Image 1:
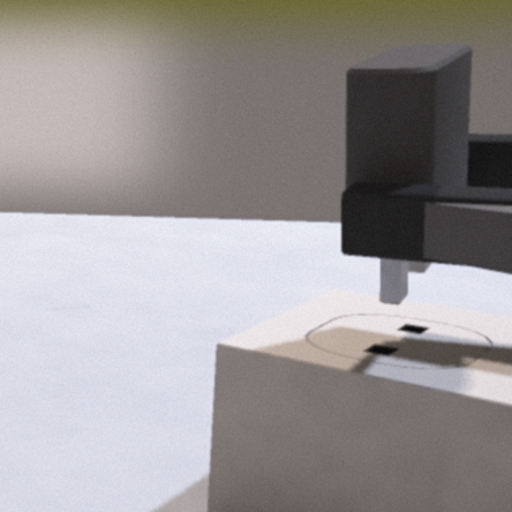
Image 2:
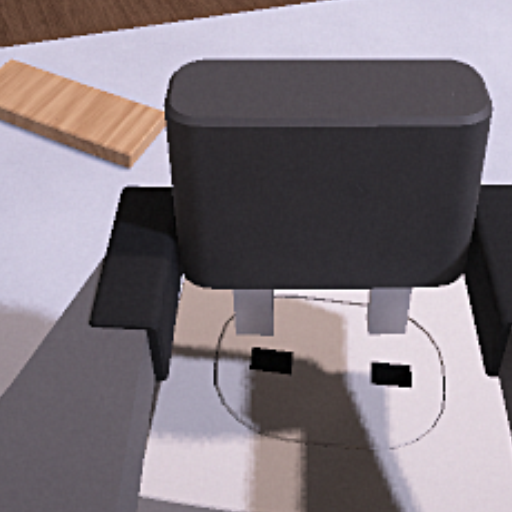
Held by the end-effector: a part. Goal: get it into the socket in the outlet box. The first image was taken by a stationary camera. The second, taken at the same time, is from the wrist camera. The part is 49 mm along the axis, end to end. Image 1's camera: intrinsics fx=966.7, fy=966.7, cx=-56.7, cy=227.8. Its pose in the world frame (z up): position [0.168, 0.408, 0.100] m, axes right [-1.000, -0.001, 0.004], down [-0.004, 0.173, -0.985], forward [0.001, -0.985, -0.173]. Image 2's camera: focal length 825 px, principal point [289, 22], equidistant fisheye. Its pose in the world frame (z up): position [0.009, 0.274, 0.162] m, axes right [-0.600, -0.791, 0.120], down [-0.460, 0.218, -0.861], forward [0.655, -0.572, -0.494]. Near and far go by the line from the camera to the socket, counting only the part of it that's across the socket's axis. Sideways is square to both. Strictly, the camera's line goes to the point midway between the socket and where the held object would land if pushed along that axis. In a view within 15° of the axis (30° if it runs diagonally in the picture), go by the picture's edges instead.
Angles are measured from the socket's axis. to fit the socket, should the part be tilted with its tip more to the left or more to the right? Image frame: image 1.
left
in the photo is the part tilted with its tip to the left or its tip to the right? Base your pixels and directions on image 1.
right
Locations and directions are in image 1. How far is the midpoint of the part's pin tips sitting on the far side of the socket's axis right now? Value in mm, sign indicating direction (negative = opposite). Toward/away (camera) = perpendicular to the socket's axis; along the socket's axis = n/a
-4
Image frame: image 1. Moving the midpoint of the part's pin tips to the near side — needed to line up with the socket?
No
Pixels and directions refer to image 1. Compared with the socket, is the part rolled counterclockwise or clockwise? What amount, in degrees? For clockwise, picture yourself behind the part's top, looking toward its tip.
Counterclockwise, 4 degrees
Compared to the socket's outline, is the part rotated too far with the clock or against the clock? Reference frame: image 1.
against
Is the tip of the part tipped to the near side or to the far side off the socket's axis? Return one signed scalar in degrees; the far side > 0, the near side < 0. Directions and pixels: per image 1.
6
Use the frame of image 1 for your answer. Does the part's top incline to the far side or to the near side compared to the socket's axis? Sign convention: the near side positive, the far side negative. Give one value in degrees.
6
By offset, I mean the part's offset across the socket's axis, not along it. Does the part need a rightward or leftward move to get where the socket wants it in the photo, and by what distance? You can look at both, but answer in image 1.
Leftward, 1 mm
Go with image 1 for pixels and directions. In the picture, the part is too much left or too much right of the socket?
Too much right
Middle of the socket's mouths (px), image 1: [397, 339]
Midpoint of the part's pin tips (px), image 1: [406, 284]
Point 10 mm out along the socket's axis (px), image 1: [401, 295]
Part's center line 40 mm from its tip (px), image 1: [411, 98]
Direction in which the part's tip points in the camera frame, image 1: [0.09, 0.96, 0.25]
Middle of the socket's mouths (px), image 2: [331, 368]
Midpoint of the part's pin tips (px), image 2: [320, 328]
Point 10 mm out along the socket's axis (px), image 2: [340, 335]
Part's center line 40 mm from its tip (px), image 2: [327, 139]
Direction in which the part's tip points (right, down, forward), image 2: [0.00, 0.88, 0.47]
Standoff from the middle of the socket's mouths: 13 mm
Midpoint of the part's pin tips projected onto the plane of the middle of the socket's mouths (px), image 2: [309, 373]
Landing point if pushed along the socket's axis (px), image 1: [401, 344]
